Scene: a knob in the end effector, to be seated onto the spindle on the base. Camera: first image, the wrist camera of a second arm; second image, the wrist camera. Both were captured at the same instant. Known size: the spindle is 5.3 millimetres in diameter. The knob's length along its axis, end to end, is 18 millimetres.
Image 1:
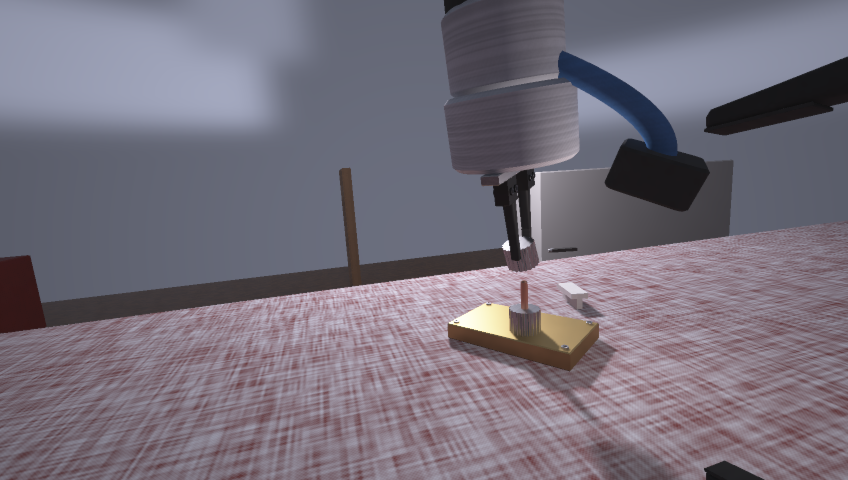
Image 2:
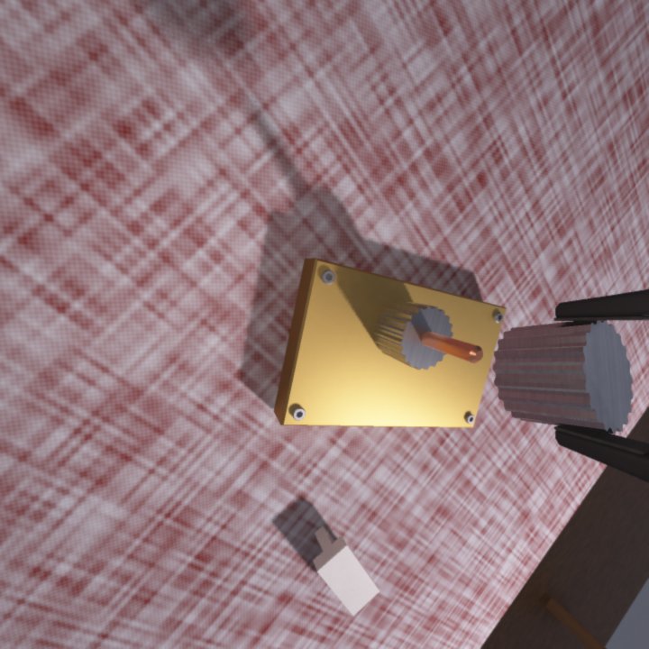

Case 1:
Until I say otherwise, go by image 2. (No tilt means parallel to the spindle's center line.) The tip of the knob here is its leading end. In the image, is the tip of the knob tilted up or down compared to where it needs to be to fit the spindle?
down

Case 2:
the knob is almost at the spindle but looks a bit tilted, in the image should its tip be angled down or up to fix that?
its tip should be angled up.

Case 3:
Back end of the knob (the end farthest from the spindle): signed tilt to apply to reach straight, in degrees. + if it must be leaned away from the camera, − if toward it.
-2°

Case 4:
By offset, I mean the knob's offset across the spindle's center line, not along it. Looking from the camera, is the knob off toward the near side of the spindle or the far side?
Far side

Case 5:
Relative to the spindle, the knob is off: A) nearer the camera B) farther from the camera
B

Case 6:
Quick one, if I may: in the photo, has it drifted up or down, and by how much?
Down, 0.9 mm

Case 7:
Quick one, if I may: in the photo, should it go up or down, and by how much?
Up, 0.9 mm
